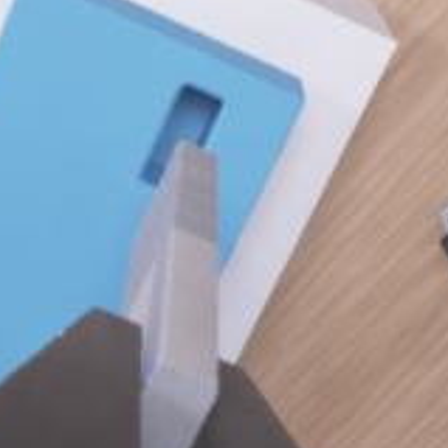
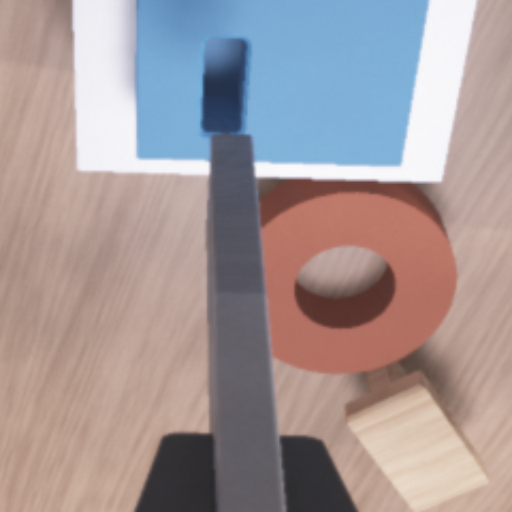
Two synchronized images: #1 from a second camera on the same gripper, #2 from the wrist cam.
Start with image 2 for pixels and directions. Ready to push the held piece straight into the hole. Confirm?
Yes. It's lined up and straight, so slide it straight in.
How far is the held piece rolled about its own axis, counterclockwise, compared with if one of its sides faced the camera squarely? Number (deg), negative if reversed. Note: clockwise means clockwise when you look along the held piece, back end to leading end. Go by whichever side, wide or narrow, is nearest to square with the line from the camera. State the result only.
-5.6
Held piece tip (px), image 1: (175, 200)
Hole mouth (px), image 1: (182, 142)
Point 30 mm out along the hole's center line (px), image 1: (177, 189)
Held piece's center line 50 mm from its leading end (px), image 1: (165, 313)
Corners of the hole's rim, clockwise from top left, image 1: (184, 83), (225, 102), (180, 199), (139, 182)
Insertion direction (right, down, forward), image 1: [0.00, -0.38, 0.92]
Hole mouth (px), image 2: (223, 88)
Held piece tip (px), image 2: (228, 183)
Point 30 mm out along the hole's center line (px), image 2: (226, 164)
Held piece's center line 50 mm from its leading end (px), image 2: (238, 374)
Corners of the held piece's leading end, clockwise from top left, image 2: (210, 133), (253, 134), (245, 231), (205, 230)
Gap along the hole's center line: 36.4 mm
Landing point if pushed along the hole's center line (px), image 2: (224, 88)
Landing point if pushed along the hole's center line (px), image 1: (181, 142)
